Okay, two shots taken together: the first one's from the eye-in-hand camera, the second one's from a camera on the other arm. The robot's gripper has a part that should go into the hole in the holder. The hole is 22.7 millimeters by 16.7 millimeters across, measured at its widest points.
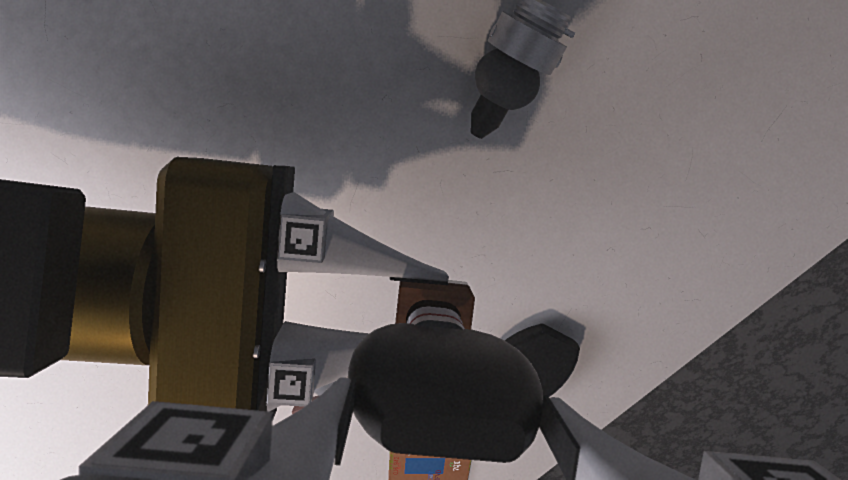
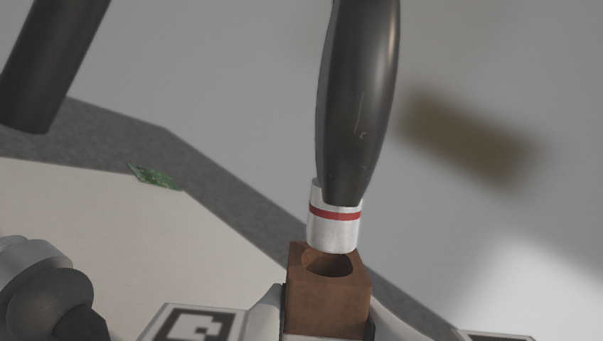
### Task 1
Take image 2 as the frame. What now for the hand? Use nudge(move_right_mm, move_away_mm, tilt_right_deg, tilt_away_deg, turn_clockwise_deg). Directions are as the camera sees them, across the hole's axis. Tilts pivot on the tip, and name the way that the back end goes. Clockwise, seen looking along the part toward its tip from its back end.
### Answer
nudge(-0.2, -0.1, 0, 0, 0)
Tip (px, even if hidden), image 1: (434,326)
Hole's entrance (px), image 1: (433,320)
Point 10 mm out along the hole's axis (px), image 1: (434,328)
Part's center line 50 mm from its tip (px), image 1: (443,377)
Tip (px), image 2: (329,240)
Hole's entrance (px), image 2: (326,261)
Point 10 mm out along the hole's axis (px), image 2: (330,232)
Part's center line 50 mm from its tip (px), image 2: (349,85)
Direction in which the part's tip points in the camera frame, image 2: [-0.10, 0.98, 0.17]
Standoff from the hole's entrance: 7.1 mm
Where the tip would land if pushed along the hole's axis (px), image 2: (327,261)
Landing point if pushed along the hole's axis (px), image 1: (433,321)
